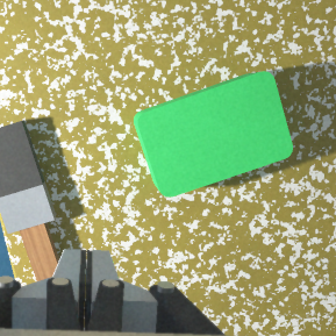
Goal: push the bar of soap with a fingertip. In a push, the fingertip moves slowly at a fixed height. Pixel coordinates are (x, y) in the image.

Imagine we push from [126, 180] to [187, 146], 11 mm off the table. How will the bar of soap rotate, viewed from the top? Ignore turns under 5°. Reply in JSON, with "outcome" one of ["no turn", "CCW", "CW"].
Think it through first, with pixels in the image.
In the image, it goes mostly right.
The center of mass is at [210, 133].
The push's line passes through the center of mass.
Pushing right, through the center of mass, slides it with almost no turn.
Answer: {"outcome": "no turn"}
